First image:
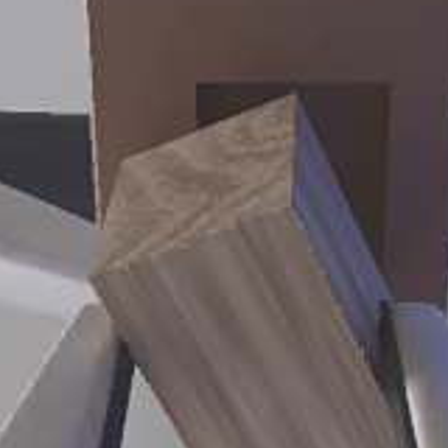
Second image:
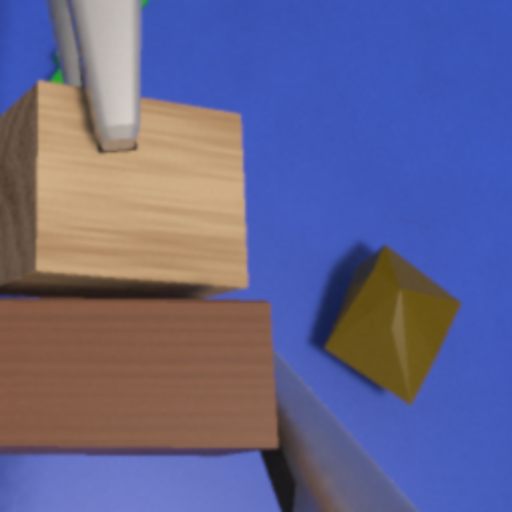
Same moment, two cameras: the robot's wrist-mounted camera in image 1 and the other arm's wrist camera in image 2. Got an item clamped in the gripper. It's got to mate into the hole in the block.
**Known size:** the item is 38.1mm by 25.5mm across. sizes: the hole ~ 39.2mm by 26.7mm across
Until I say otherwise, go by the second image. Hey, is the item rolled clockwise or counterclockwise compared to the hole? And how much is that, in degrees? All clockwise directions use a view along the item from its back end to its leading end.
24° counterclockwise
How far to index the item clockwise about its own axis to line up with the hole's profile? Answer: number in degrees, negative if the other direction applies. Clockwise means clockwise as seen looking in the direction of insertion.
24
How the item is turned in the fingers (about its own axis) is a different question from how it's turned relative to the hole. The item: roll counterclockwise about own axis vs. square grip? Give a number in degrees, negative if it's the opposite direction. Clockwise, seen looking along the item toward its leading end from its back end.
24
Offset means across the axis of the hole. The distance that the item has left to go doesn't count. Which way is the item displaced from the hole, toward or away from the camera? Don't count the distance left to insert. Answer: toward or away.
toward
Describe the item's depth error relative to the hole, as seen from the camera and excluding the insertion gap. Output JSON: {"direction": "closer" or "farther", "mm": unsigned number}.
{"direction": "closer", "mm": 4}
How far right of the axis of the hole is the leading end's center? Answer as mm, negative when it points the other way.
2
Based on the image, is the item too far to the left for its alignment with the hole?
No
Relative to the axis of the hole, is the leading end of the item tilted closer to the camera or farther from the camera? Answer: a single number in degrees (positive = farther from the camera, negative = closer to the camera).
2
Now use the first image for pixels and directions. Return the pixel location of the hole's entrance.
[292, 208]
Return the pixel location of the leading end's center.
[265, 240]
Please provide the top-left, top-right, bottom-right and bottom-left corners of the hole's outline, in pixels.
[195, 82], [391, 81], [380, 322], [201, 323]
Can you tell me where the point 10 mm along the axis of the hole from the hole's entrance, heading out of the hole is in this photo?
[294, 243]
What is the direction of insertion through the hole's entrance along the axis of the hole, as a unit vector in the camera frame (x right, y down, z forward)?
[0.00, -0.44, 0.90]
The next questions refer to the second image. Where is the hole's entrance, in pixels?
[100, 328]
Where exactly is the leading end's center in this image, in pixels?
[111, 291]
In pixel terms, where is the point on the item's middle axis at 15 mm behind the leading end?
[111, 206]
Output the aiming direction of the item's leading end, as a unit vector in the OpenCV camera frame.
[-0.01, 0.97, -0.22]
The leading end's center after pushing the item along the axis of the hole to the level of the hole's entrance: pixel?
[111, 325]
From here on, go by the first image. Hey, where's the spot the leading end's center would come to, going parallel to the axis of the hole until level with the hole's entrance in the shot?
[265, 219]
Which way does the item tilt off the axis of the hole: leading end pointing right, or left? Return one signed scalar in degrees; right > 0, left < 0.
2
